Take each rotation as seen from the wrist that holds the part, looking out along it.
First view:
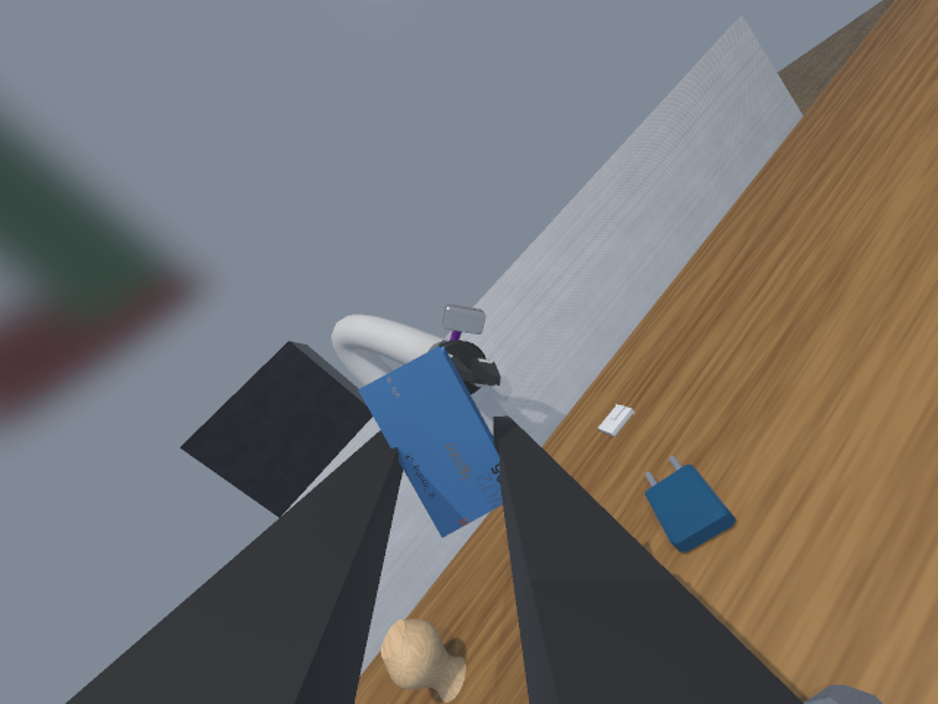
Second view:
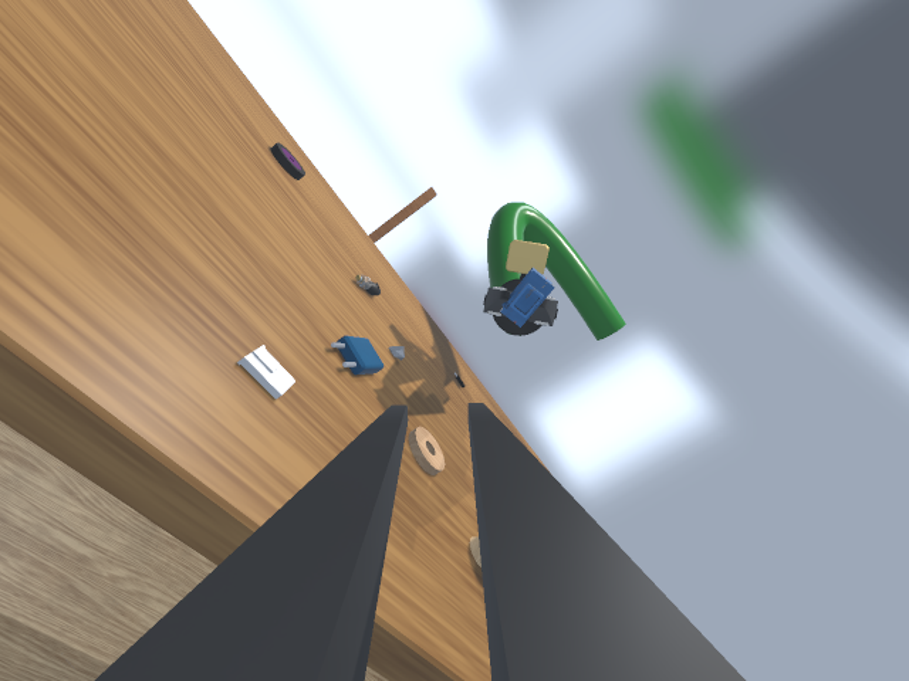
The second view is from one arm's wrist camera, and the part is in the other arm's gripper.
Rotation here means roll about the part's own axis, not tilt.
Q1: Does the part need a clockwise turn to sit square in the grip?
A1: Yes

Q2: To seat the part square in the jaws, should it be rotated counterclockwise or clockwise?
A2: Clockwise
